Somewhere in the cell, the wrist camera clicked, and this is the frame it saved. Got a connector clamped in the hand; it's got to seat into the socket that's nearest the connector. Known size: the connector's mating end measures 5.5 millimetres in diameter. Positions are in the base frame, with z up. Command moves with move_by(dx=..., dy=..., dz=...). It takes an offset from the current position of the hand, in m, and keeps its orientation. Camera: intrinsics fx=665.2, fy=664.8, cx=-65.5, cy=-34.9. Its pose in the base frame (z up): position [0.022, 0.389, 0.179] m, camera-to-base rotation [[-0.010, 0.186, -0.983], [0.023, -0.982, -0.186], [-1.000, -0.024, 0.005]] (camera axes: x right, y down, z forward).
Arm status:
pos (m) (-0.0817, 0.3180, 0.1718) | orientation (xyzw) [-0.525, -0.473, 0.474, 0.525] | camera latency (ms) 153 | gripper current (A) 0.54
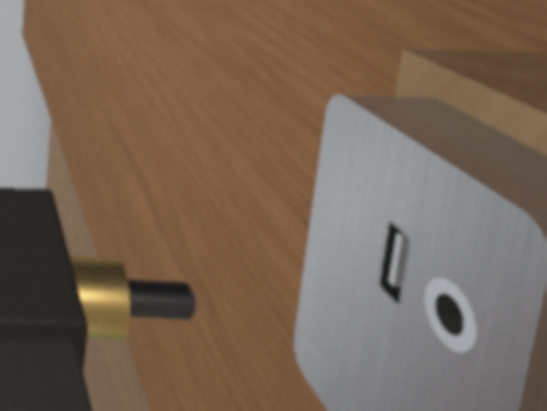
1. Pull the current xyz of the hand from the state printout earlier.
(-0.0817, 0.3180, 0.1718)
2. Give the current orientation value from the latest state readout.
[-0.525, -0.473, 0.474, 0.525]
